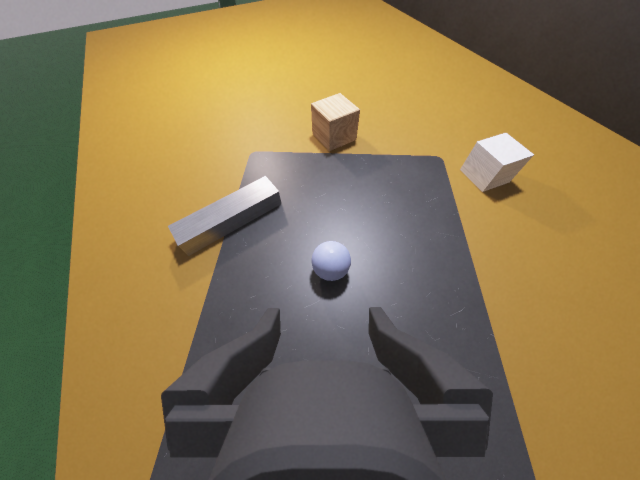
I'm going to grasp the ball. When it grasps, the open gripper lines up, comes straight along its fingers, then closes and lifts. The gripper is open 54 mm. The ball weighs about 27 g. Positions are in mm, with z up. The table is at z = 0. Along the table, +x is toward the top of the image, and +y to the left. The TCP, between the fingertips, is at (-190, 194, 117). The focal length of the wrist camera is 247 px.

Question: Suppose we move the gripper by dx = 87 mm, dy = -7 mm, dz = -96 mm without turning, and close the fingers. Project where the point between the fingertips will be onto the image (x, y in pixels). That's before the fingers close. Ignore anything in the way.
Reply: (330, 262)

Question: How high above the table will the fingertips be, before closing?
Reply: 21 mm

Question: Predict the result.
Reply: It's held firmly, and lifts cleanly.

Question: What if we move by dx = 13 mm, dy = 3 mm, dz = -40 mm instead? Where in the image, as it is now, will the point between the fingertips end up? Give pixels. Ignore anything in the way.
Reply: (320, 316)

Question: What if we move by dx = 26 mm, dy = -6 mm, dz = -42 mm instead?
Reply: (331, 301)

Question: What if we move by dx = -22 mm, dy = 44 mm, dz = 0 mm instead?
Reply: (246, 361)

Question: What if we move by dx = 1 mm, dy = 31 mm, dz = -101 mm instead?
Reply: (292, 345)
